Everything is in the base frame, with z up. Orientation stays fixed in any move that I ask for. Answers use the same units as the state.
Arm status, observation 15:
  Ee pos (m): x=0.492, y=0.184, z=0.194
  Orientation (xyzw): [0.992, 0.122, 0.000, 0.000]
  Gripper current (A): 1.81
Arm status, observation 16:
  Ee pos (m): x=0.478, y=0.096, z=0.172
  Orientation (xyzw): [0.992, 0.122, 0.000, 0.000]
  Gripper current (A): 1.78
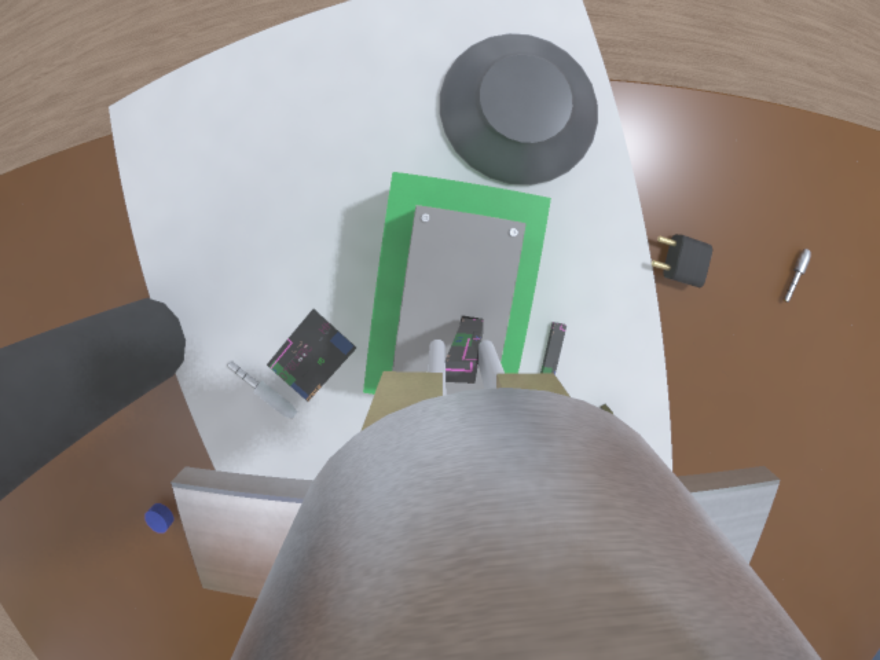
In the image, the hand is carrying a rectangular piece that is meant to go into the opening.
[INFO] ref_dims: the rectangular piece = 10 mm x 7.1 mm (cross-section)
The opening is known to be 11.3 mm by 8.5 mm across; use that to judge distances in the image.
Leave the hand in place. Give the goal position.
x=0.478, y=0.096, z=0.172

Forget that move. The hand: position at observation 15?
x=0.492, y=0.184, z=0.194
